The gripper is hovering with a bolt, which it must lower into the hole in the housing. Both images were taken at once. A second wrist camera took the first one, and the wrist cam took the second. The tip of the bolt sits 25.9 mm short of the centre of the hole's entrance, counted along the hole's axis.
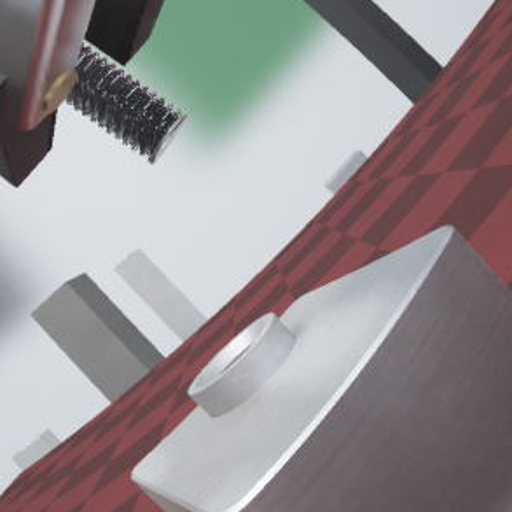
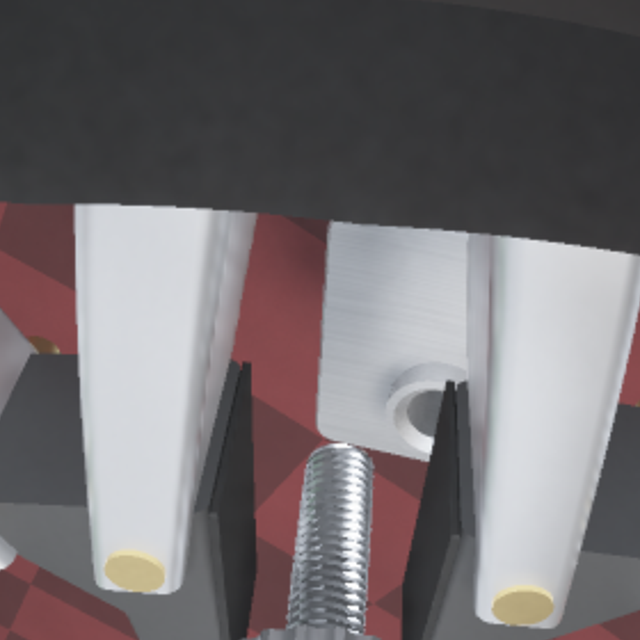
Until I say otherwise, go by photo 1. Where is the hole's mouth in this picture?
(230, 353)
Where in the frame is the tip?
(170, 140)
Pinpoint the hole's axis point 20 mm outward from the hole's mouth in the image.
(131, 250)
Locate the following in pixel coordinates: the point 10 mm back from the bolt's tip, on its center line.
(106, 94)
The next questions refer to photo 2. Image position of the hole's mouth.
(436, 422)
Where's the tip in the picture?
(340, 465)
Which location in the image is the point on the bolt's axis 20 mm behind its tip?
(327, 608)
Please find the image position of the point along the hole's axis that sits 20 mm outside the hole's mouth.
(411, 520)
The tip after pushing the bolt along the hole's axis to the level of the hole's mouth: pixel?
(385, 338)
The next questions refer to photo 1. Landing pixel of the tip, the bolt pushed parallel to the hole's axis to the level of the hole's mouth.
(315, 288)
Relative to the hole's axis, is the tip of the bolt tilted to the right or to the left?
right
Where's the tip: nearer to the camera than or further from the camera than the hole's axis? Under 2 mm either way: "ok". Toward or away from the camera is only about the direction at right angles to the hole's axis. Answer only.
nearer
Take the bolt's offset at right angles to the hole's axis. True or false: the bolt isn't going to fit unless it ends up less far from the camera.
False
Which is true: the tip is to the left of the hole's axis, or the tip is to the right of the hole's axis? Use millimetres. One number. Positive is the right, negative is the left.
13.5
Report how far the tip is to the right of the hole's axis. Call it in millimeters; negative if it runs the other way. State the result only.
13.5
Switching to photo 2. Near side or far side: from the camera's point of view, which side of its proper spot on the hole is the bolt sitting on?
Near side
